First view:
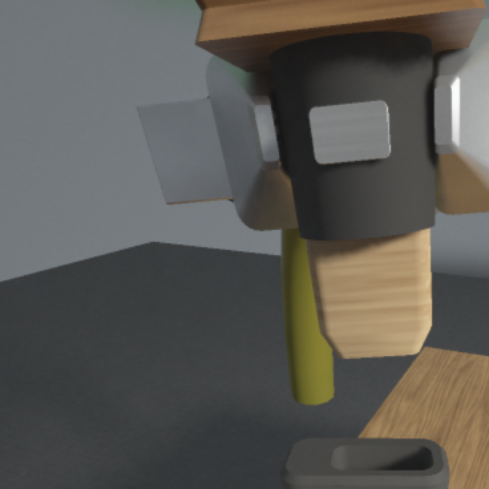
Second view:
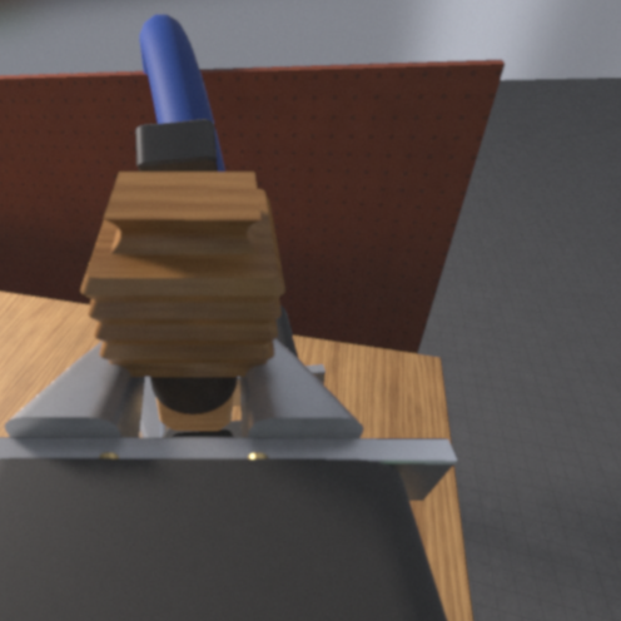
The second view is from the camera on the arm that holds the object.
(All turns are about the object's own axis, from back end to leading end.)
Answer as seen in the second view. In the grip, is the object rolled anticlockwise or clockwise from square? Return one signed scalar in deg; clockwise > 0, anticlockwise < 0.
0
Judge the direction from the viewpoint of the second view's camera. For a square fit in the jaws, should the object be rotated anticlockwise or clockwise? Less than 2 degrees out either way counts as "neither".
neither
